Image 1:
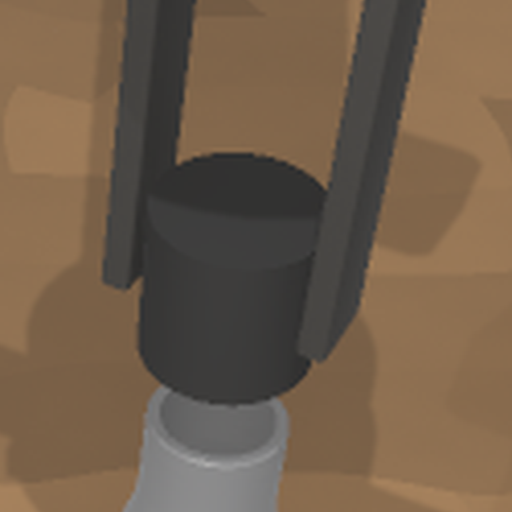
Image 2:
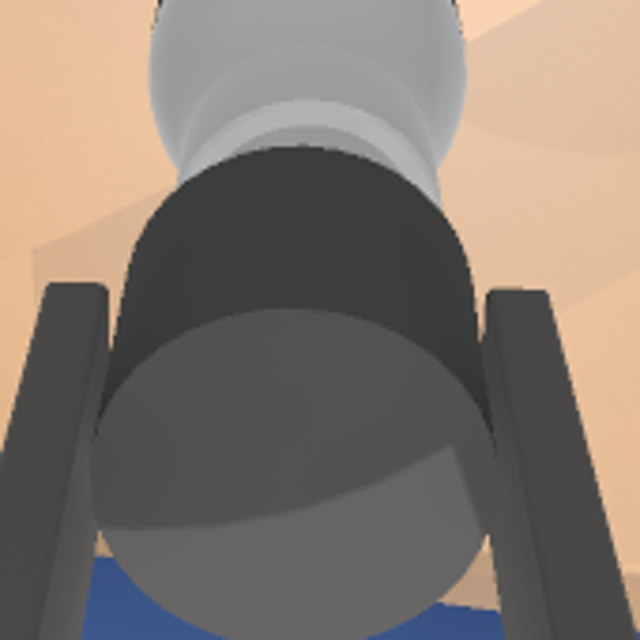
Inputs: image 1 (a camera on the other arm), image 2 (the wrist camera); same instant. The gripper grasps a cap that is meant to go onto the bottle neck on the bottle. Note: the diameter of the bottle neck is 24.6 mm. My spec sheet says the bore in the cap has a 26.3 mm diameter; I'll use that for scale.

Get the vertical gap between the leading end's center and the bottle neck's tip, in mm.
14.5 mm

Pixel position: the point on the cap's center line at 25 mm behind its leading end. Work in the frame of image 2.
(293,472)

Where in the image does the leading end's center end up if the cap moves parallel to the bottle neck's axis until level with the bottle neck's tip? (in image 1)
(214,415)

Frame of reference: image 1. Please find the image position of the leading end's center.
(224,346)

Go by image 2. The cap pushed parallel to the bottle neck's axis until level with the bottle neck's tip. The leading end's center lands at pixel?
(299,228)

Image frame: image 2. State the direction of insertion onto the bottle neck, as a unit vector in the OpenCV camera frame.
[0.02, -0.42, 0.91]

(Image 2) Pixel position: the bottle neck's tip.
(307,228)

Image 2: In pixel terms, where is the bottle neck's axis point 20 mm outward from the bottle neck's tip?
(307,333)

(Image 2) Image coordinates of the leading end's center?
(298,302)

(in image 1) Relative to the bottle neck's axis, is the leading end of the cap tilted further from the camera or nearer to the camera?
further

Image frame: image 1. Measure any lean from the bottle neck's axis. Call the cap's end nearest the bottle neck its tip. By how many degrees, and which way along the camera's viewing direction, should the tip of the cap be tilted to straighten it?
2° toward the camera

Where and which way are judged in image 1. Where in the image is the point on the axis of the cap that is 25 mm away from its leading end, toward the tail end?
(240,219)

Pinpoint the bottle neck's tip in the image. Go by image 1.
(218,416)
